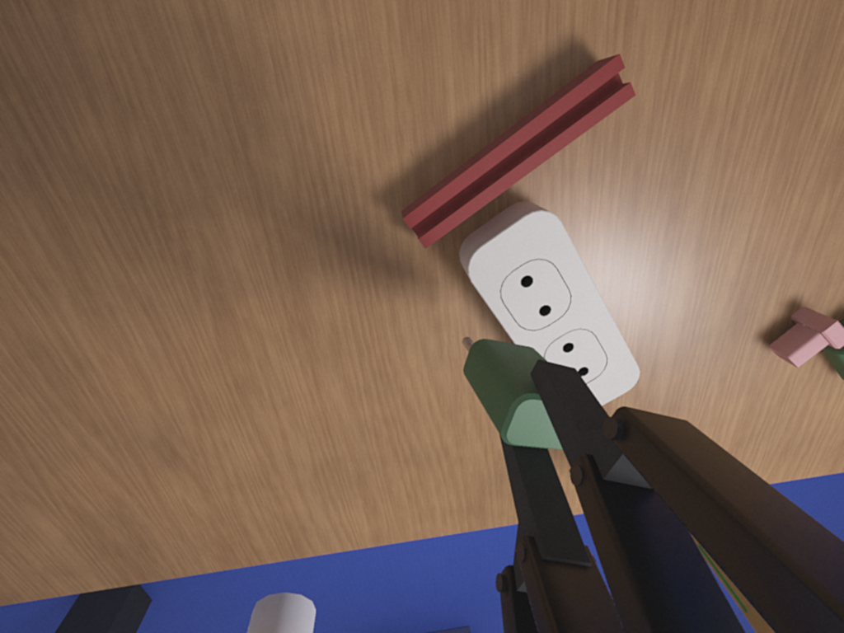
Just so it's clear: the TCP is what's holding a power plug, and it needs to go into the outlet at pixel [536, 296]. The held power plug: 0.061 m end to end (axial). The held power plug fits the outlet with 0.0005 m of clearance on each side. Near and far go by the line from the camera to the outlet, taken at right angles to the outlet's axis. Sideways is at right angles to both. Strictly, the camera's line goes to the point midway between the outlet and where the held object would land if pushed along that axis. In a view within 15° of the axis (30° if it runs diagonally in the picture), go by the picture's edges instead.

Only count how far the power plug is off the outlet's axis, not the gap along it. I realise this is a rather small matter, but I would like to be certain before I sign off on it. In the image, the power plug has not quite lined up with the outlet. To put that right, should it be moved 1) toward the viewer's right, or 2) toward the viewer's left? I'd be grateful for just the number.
1

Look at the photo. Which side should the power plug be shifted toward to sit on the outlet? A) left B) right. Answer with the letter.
B

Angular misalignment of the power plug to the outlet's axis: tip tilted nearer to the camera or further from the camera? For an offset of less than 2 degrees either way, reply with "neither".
neither

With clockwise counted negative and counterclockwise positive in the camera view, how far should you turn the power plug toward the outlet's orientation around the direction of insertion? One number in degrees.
-38°

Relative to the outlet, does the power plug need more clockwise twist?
Yes.

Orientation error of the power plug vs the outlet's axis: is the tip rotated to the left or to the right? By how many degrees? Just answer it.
Left, 8 degrees
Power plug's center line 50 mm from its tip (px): [535, 405]
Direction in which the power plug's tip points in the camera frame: [-0.20, -0.36, 0.91]
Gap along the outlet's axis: 12 mm
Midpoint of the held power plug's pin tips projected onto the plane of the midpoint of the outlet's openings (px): [479, 331]
